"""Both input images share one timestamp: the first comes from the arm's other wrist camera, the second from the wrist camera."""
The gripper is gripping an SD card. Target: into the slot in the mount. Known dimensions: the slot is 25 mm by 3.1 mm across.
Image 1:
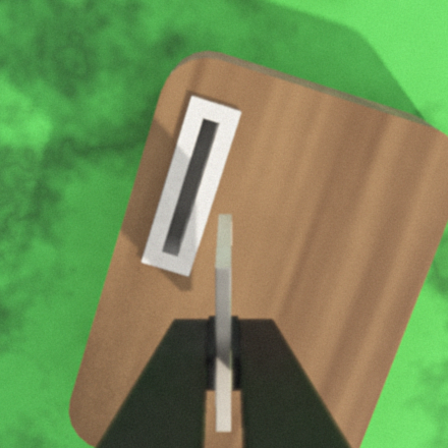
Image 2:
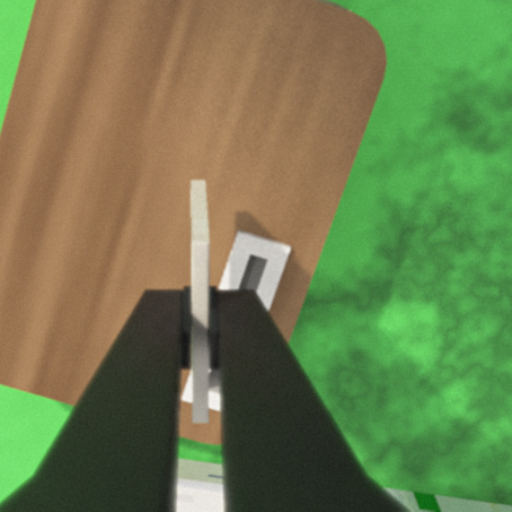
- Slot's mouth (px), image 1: (190, 188)
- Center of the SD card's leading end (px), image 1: (225, 283)
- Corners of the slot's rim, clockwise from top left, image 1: (202, 117), (220, 123), (177, 256), (161, 251)
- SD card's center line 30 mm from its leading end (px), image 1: (223, 346)
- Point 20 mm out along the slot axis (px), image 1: (185, 214)
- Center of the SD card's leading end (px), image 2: (198, 256)
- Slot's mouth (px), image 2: (235, 325)
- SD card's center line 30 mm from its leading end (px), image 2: (200, 329)
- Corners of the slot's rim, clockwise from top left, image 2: (250, 253), (268, 259), (221, 394), (203, 389)
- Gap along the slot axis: 8 mm
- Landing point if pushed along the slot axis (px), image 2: (198, 240)
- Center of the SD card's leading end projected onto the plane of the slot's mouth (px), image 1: (225, 269)
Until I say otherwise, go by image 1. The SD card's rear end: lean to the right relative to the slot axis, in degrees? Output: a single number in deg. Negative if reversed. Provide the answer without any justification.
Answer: -1
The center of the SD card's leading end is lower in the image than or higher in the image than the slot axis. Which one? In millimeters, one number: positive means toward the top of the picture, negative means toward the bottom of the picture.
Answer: -15
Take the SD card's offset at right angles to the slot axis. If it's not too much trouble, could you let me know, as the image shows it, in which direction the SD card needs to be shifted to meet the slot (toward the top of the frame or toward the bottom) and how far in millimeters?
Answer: Toward the top of the frame, 15 mm
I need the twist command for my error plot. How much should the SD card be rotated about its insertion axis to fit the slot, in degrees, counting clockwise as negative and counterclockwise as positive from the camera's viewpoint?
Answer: -18°
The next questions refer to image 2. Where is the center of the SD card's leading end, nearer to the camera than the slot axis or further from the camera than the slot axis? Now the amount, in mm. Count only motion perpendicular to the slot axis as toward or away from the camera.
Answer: Nearer, 15 mm
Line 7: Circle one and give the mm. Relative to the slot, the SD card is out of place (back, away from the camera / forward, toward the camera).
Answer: Forward, toward the camera, 15 mm
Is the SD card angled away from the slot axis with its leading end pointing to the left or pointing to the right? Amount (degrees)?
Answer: Left, 1°
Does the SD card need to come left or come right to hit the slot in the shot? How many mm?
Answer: Right, 5 mm
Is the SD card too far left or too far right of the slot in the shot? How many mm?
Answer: Left, 5 mm
